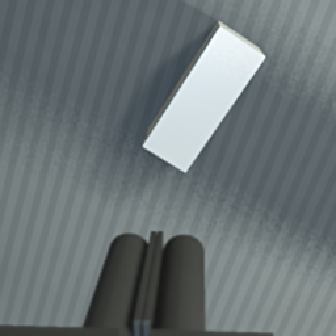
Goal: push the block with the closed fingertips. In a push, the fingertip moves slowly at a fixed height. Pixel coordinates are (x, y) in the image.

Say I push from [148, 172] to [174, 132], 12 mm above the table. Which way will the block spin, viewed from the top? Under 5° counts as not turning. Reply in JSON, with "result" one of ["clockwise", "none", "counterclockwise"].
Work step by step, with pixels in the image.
In the image, it goes mostly up.
The center of mass is at [202, 95].
The push's line passes through the center of mass.
Pushing up, through the center of mass, slides it with almost no turn.
Answer: {"result": "none"}
